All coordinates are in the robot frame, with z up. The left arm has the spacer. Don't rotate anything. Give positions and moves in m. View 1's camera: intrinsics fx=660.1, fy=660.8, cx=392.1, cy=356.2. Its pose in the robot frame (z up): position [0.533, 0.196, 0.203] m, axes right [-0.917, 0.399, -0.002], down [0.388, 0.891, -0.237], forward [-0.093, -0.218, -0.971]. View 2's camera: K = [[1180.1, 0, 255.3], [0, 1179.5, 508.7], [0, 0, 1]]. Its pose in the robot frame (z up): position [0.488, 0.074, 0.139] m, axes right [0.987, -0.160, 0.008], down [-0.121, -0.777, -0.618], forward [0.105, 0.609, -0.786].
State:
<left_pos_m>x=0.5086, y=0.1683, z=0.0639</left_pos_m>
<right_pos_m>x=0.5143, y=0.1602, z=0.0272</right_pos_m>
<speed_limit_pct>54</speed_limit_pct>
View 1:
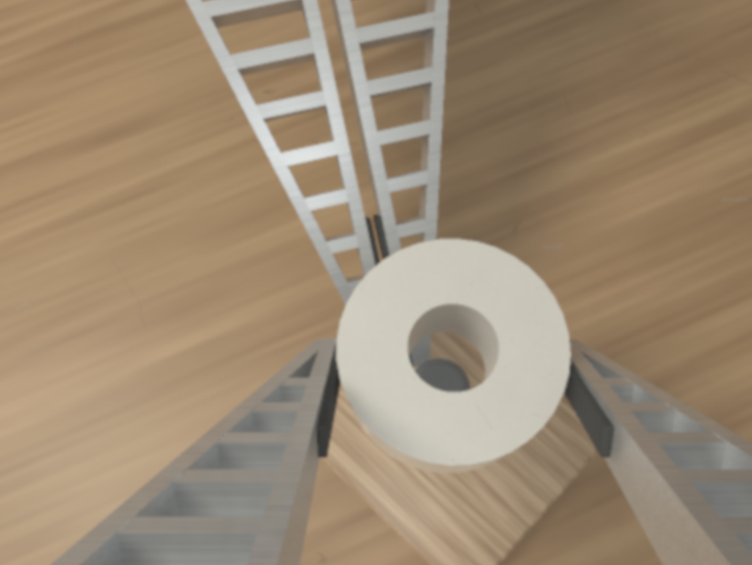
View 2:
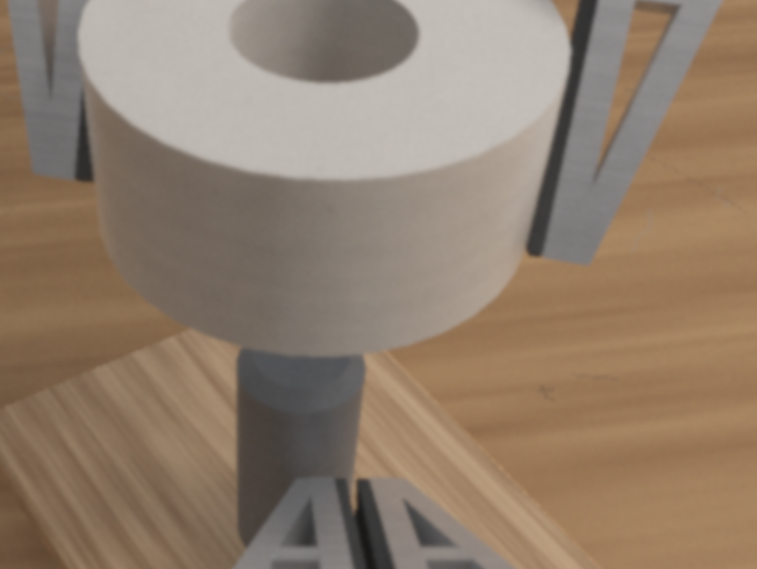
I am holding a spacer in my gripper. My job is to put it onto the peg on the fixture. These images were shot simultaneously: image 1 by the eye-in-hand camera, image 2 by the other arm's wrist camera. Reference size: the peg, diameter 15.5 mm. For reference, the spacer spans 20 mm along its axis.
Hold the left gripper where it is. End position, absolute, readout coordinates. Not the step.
x=0.5086, y=0.1683, z=0.0639
